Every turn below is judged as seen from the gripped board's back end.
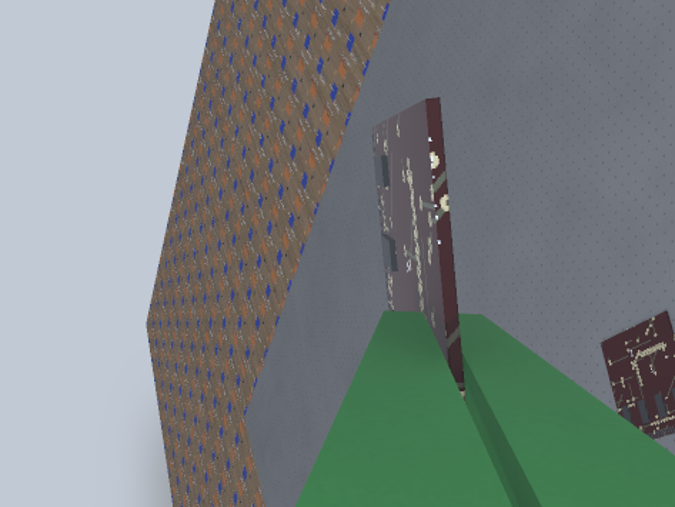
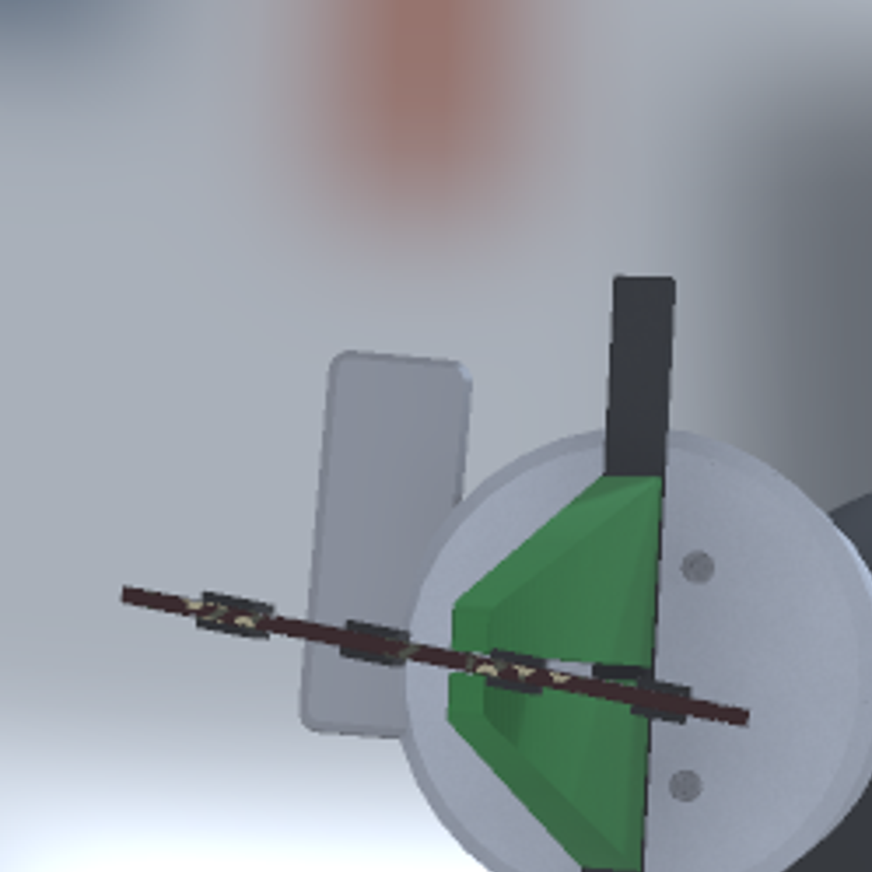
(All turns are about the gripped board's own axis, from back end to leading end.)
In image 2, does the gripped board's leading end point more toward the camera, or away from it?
toward
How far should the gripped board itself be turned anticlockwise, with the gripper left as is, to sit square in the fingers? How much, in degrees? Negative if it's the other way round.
-8
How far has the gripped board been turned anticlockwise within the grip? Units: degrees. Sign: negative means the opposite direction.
8
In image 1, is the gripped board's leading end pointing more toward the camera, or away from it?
away
